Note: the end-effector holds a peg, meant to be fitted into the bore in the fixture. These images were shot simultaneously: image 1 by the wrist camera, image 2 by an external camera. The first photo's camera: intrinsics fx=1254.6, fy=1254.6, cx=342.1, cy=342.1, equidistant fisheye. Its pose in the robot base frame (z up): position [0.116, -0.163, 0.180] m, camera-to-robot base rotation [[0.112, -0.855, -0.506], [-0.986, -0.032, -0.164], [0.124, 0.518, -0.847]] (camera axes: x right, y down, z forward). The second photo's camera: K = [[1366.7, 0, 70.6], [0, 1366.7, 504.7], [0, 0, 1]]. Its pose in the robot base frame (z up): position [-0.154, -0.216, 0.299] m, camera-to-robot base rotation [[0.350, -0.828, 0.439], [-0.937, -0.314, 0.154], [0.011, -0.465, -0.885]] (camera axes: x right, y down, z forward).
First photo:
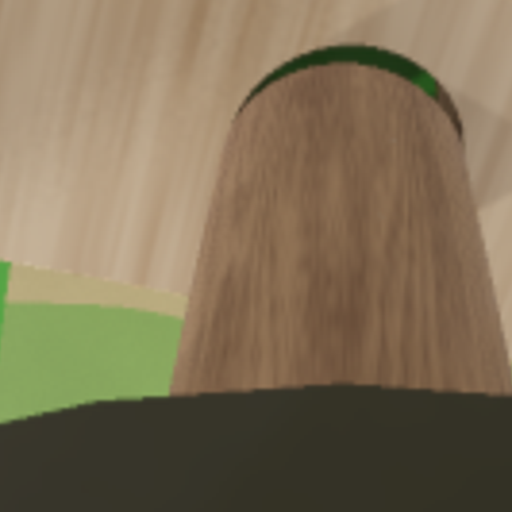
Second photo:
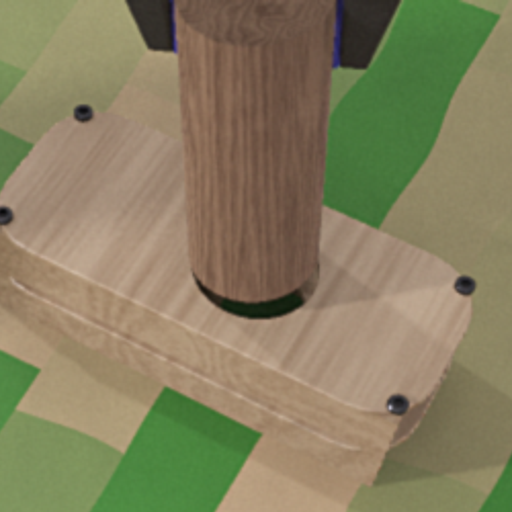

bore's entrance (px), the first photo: (346, 159)
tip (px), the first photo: (342, 182)
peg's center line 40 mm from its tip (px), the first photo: (342, 352)
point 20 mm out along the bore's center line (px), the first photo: (368, 227)
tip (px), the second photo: (253, 249)
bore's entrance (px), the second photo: (255, 267)
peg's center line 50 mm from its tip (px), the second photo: (254, 93)
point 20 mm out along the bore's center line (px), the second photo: (266, 213)
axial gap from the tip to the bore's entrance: 6.4 mm
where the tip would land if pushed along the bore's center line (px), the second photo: (250, 266)
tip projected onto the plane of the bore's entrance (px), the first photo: (336, 161)

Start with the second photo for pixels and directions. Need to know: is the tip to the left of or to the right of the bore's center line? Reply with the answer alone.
left

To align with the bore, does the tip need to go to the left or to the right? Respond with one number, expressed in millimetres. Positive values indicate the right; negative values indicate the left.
1.3
